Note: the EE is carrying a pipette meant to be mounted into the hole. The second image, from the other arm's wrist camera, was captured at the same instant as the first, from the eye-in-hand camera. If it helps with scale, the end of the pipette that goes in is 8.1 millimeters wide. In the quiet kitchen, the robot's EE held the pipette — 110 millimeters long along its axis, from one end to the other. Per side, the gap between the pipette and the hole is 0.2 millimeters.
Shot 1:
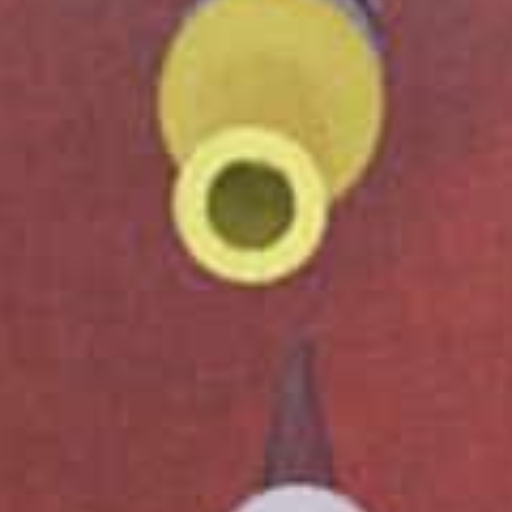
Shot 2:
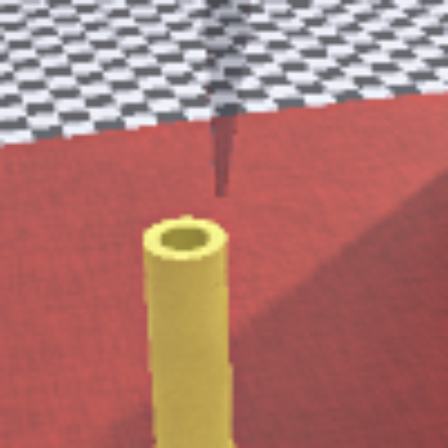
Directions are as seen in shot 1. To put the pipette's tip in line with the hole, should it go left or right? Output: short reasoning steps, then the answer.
Tip at (298, 342), hole at (250, 205)
Gap along the axis ≈ 12.5 mm
Pushed straight in, it lands at (301, 309)
Its miss has a component of 50.9 px right
Scale that way ≈ 10.76 px/mm
Offset = 50.9 / 10.76 = 4.7 mm
Answer: Left
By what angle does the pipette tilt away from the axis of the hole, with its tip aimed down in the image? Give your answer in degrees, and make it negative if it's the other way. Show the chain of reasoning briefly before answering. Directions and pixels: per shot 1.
Tip at (298, 342)
30 mm back along its center line: (298, 490)
If it were straight, that would be at (289, 437)
The difference has a component of 53.5 px down in the image
At about 12.33 px/mm, that's 53.5 / 12.33 = 4.3 mm
Its tail end leans asin(4.3 / 30) = 8° that way, so its tip points up in the image
Answer: -8
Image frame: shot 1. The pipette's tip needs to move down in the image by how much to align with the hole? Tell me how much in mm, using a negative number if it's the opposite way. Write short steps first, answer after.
Tip at (298, 342), hole at (250, 205)
Gap along the axis ≈ 12.5 mm
Pushed straight in, it lands at (301, 309)
Its miss has a component of 103.5 px down in the image
Scale that way ≈ 10.91 px/mm
Offset = 103.5 / 10.91 = 9.5 mm
Answer: -9.5
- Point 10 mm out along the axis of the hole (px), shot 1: (245, 228)
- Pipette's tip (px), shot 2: (220, 194)
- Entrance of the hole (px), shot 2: (184, 238)
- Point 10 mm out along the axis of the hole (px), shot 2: (182, 184)
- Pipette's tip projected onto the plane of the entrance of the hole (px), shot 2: (222, 263)
